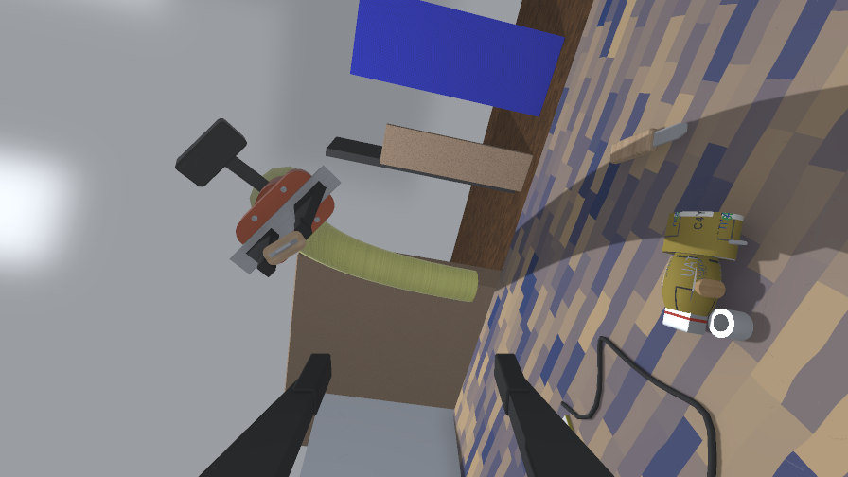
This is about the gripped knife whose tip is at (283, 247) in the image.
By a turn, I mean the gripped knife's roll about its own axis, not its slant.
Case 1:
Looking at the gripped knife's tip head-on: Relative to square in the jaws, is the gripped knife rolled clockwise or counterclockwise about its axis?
clockwise

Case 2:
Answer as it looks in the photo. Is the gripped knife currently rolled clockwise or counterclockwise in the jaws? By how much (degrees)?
clockwise, 13.9°

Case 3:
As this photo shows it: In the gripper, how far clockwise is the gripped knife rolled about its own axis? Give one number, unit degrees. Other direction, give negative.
13.9
